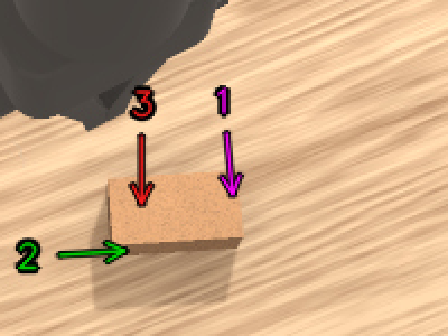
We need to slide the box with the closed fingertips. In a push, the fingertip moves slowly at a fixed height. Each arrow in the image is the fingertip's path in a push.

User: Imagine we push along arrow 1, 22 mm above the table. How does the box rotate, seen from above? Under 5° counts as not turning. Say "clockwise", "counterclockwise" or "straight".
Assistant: clockwise
